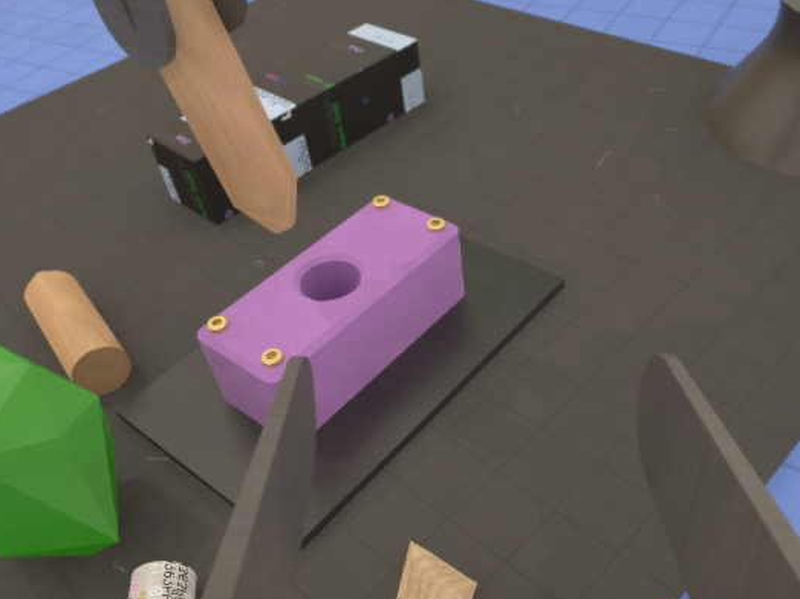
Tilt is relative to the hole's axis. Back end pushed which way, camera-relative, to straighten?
Toward the camera.

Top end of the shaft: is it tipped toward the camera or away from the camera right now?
away

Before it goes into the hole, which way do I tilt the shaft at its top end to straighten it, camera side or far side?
Camera side

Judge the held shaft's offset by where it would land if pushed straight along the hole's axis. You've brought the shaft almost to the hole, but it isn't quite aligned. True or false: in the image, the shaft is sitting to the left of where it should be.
True

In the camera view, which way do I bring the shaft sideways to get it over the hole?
To the right

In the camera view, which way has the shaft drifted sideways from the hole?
To the left

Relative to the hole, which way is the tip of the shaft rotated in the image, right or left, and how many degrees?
Right, 11 degrees

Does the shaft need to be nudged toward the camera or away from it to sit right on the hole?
Away from it

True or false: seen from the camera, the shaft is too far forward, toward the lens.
True
